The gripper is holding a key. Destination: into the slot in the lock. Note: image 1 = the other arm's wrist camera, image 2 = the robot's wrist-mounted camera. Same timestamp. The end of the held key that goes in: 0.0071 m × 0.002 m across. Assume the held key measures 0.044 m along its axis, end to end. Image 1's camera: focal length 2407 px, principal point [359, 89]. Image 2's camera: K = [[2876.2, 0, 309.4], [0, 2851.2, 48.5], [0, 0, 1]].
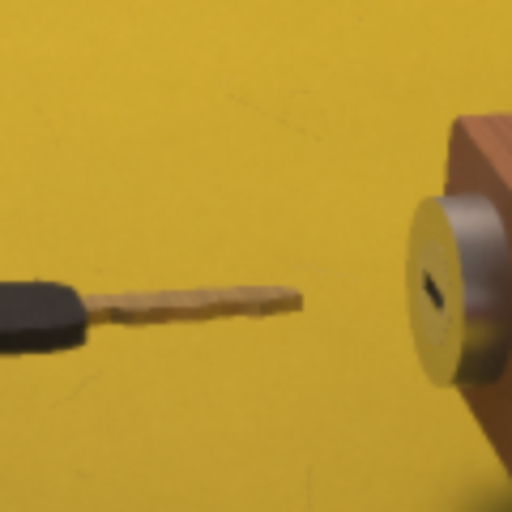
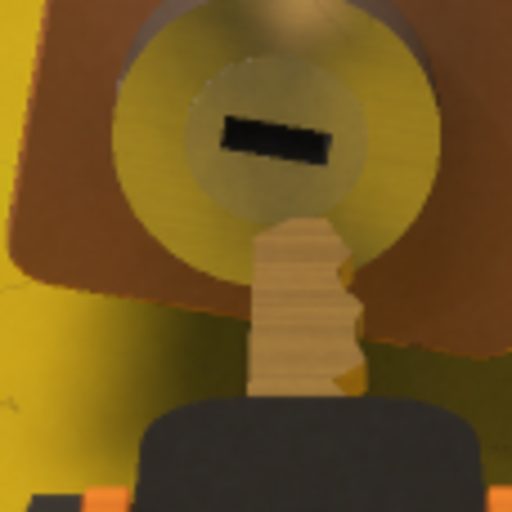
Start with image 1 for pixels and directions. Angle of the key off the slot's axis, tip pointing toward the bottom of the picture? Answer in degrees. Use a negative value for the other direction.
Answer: 0
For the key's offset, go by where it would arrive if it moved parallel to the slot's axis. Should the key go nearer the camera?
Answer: No
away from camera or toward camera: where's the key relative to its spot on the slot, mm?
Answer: toward camera, 3 mm
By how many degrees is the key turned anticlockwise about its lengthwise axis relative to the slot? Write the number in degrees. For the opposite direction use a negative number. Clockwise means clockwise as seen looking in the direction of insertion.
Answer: 11
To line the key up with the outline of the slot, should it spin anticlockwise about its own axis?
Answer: No
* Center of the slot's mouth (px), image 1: [433, 292]
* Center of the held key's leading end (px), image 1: [300, 299]
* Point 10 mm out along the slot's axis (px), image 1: [354, 297]
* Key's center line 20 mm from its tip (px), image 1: [133, 310]
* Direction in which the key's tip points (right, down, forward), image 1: [0.96, -0.04, 0.27]
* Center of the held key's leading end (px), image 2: [309, 231]
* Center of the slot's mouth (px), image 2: [276, 140]
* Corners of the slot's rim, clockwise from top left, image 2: [226, 114], [333, 133], [326, 166], [219, 148]
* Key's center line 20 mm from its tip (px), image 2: [309, 372]
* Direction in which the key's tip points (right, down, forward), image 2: [0.00, -0.35, 0.94]
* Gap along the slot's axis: 17 mm
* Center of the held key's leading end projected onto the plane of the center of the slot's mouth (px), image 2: [310, 129]
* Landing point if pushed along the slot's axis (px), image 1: [439, 290]
